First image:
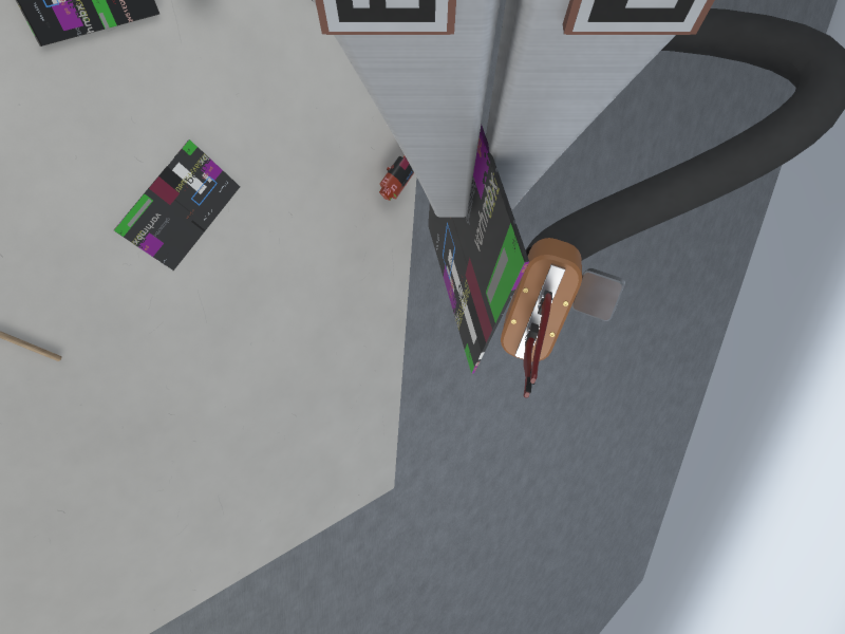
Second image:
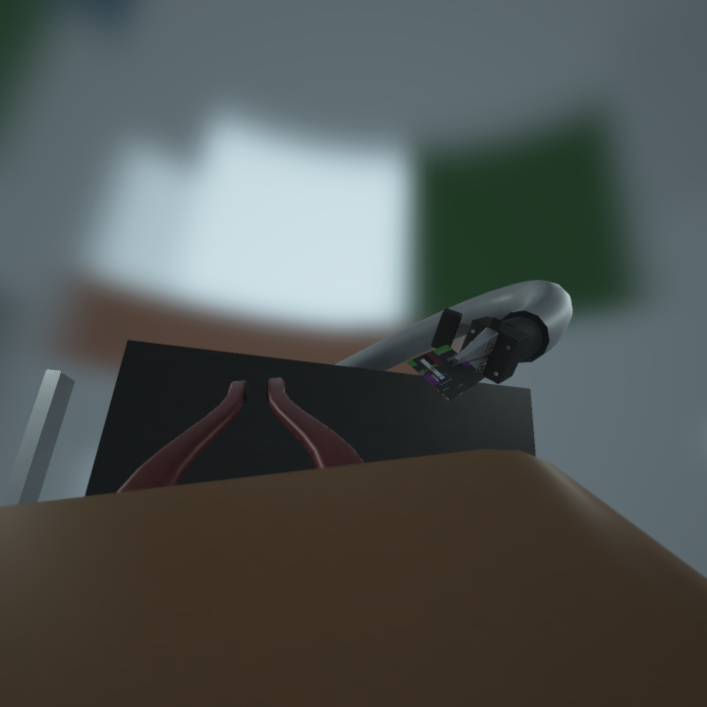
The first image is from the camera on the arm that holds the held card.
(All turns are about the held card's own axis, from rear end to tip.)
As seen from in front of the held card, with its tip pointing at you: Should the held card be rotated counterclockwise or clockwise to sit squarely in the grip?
Counterclockwise
